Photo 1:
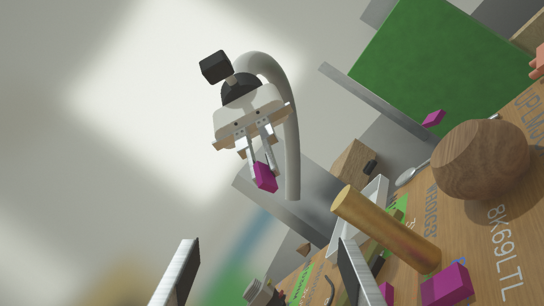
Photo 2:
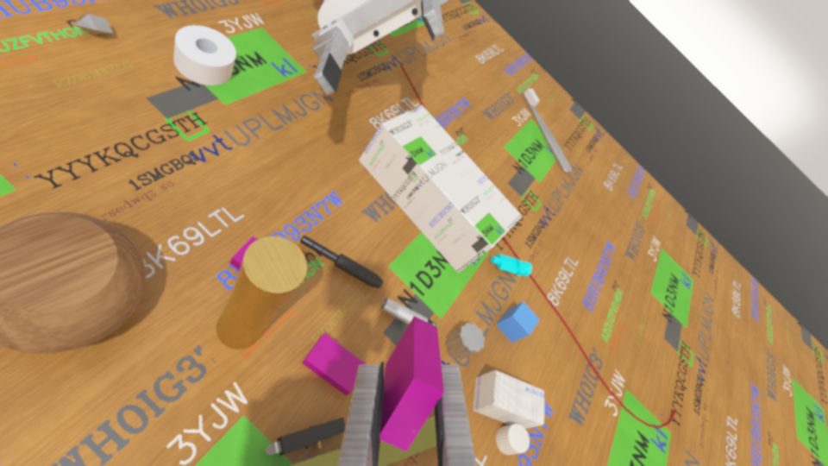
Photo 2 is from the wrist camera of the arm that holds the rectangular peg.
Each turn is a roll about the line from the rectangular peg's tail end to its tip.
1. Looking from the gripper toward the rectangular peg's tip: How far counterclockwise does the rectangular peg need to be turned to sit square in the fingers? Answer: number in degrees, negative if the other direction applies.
28
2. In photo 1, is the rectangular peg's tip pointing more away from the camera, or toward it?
Toward
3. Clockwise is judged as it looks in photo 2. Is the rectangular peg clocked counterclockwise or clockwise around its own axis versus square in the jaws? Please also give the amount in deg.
Clockwise, 28°
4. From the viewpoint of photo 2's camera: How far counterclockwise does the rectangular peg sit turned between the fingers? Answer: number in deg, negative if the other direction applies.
-28
